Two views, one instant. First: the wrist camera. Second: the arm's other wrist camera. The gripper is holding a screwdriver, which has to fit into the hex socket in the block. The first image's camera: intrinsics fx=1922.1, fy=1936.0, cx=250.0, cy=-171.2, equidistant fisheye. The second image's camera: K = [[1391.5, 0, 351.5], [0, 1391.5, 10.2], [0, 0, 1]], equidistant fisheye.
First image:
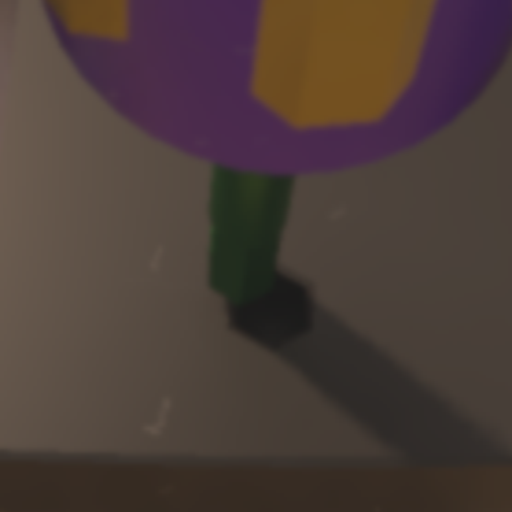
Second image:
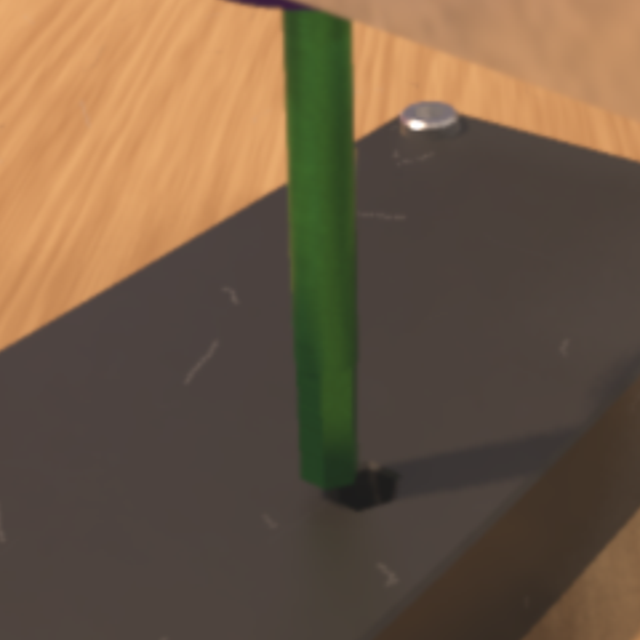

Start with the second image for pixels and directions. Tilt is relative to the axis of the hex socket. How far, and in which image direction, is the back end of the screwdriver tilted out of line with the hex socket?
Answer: 2° to the right
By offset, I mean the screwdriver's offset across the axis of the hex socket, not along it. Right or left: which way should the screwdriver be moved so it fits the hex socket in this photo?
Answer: right
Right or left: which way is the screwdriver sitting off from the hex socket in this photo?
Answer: left
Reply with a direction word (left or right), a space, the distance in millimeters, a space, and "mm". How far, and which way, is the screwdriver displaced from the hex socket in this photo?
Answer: left 2.4 mm
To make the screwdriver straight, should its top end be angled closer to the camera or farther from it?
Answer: It should be angled closer to the camera.
